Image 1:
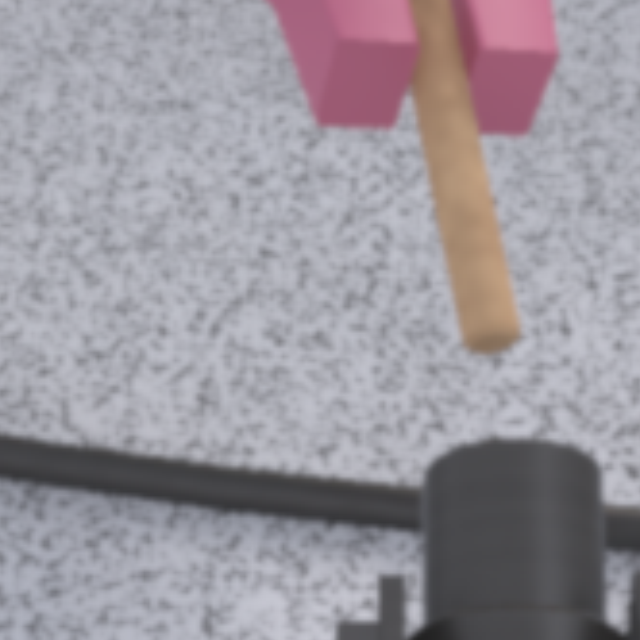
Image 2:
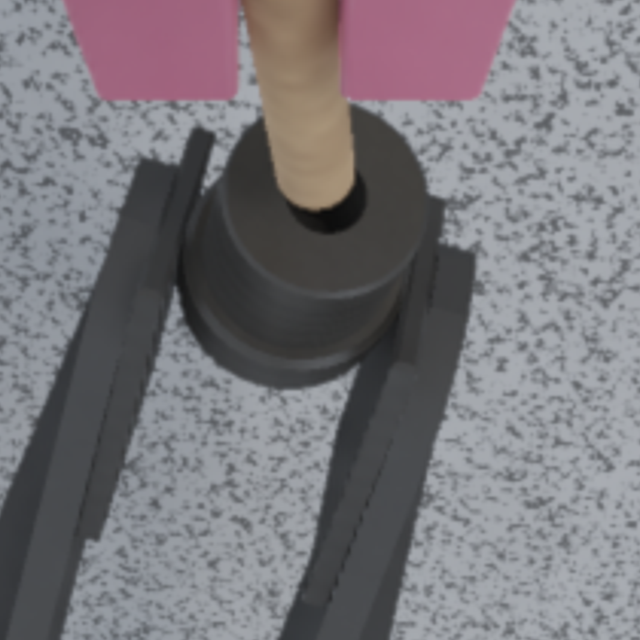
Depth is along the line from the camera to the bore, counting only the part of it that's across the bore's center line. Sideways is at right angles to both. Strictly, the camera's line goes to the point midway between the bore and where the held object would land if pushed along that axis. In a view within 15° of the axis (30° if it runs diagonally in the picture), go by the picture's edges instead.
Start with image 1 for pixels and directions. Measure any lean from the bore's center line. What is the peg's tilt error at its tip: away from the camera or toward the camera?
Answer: The tip is off by 4.0° away from the camera.
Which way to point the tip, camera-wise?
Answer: Toward the camera.
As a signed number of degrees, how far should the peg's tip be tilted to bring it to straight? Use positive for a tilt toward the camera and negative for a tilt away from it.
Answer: +4.0°
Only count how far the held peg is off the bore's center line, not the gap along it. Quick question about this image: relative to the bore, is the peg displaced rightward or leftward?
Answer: It's displaced leftward.
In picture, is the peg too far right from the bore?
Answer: No
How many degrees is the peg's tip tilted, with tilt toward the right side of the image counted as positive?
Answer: 10.4°
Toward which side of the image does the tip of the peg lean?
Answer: Right
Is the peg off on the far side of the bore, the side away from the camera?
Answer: No
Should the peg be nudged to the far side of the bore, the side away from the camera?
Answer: Yes
